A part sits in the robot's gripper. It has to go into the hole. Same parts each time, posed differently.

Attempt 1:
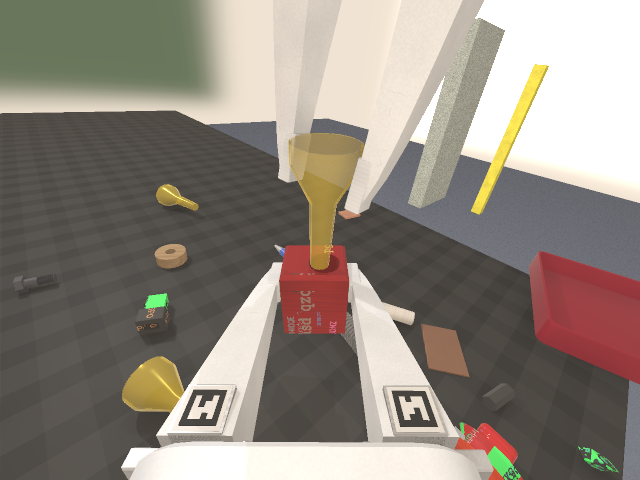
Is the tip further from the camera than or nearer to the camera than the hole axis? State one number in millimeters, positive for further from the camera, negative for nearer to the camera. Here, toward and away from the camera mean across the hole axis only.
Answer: -4.6

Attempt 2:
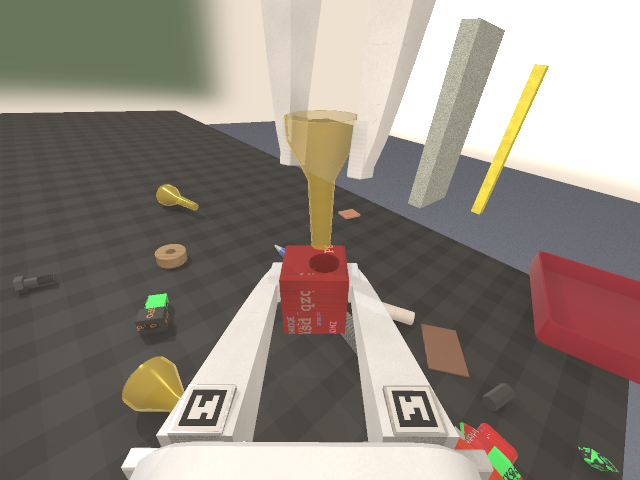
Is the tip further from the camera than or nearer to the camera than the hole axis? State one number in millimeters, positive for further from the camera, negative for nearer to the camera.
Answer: 1.5
